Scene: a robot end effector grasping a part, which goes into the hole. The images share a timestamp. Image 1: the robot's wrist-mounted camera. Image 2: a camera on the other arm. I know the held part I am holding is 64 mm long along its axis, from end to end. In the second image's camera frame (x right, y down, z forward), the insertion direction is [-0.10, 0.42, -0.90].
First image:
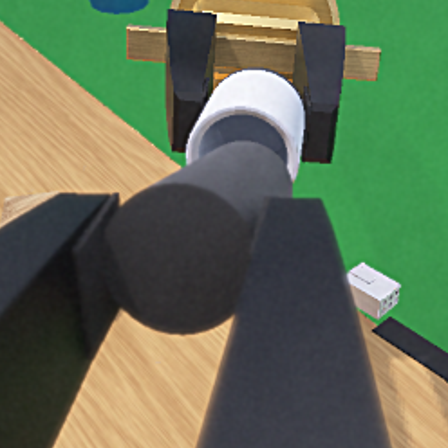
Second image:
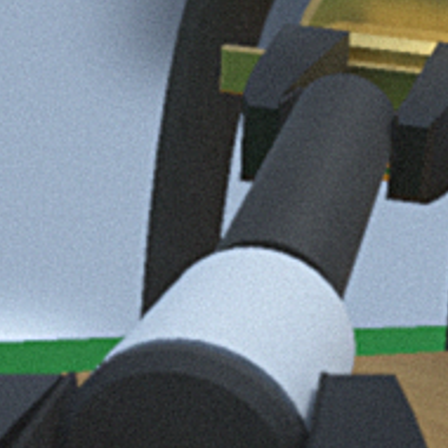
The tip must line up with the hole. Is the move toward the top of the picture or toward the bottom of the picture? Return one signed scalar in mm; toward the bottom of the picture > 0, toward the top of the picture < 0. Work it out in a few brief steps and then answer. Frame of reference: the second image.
Tip at [268, 301], hole at [257, 342]
Gap along the axis ≈ 17.5 mm
Pushed straight in, it lands at [241, 343]
Its miss has a component of 1.9 px toward the bottom of the picture
Scale that way ≈ 6.94 px/mm
Offset = 1.9 / 6.94 = 0.3 mm
So: -0.3

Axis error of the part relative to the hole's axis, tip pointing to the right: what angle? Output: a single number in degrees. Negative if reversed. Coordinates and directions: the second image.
-3

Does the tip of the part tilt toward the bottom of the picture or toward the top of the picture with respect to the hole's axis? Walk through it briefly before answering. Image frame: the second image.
Tip at [268, 301]
50 mm back along its center line: [331, 156]
If it were straight, that would be at [323, 216]
The difference has a component of 61.7 px toward the top of the picture
At about 5.22 px/mm, that's 61.7 / 5.22 = 11.8 mm
Its back end leans asin(11.8 / 50) = 14° that way, so its tip points toward the bottom of the picture
So: Down

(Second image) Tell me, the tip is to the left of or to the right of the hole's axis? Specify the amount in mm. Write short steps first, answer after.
Tip at [268, 301], hole at [257, 342]
Gap along the axis ≈ 17.5 mm
Pushed straight in, it lands at [241, 343]
Its miss has a component of 16.9 px to the left
Scale that way ≈ 7.3 px/mm
Offset = 16.9 / 7.3 = 2.3 mm
So: Left, 2.3 mm
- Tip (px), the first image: [244, 189]
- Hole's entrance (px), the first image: [242, 159]
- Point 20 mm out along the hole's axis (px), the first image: [231, 192]
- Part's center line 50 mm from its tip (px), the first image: [199, 238]
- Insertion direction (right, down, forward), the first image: [0.02, -0.41, 0.91]
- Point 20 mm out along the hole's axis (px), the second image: [287, 294]
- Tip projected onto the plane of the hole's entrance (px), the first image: [252, 161]
